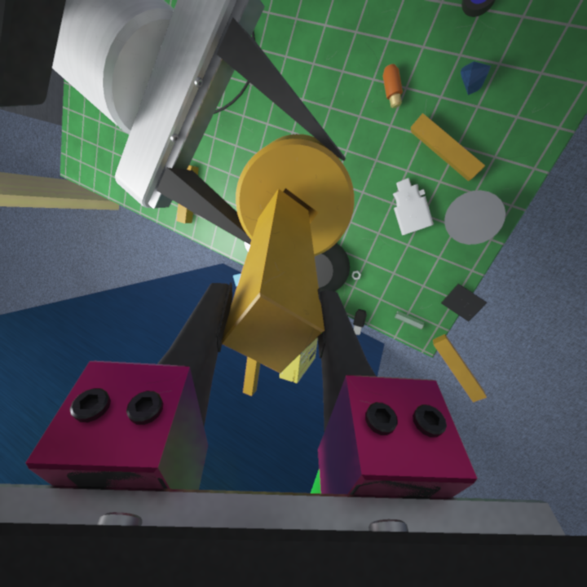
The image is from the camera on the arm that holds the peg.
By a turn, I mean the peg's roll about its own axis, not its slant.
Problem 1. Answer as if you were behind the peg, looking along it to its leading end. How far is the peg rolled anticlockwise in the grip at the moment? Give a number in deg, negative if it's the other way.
-31
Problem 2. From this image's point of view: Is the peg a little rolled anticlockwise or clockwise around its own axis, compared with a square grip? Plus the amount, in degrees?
31° clockwise
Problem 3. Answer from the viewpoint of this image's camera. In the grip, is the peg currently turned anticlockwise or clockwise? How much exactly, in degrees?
31° clockwise
